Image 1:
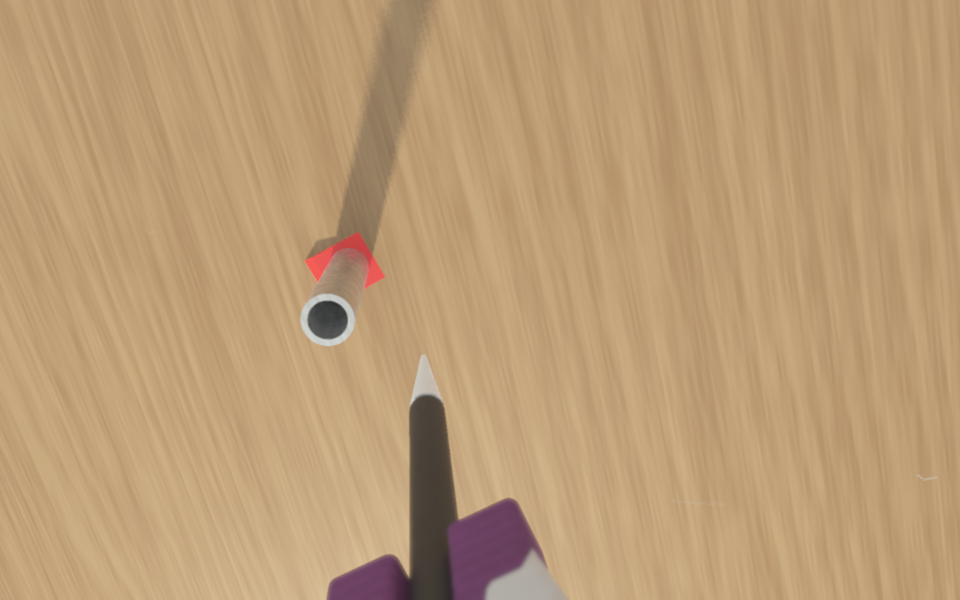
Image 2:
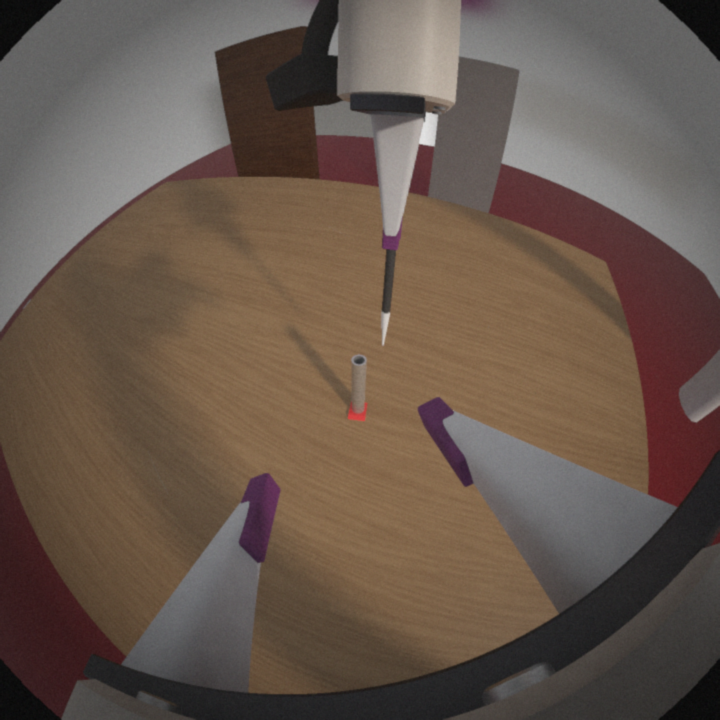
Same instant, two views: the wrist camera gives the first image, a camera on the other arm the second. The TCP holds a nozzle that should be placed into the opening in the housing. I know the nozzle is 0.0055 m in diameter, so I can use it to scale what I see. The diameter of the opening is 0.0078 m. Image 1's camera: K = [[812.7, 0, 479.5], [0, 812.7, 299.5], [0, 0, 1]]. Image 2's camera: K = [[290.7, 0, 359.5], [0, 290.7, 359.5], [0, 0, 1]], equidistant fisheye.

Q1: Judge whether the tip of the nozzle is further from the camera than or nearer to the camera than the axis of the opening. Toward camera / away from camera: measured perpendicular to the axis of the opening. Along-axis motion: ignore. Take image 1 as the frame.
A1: Further
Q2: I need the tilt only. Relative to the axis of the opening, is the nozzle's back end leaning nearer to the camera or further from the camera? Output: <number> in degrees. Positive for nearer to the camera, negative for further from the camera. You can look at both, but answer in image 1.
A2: 0.0
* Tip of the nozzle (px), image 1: (423, 357)
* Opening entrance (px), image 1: (327, 320)
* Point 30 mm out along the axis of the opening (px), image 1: (309, 365)
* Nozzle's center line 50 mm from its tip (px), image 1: (430, 464)
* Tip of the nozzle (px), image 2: (382, 345)
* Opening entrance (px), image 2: (359, 360)
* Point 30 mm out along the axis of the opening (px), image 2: (359, 325)
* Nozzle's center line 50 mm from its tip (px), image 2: (388, 282)
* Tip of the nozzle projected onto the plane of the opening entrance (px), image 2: (382, 349)
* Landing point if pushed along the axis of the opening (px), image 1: (423, 351)
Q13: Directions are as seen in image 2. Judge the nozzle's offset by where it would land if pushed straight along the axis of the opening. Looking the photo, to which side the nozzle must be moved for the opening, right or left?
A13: Left
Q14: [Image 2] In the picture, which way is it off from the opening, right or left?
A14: right
